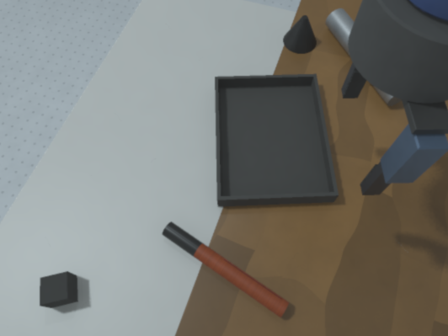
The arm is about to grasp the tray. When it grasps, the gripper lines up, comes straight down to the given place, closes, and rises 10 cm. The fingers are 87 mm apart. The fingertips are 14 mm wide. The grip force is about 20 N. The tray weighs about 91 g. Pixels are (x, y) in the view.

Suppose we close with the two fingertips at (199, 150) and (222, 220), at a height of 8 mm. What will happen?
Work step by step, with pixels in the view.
Way in: clear.
The fingers overlap it by 13 mm from their tips.
They meet a corner or a slope.
That's too steep for friction to hold.
Answer: It slips out as the fingers close.
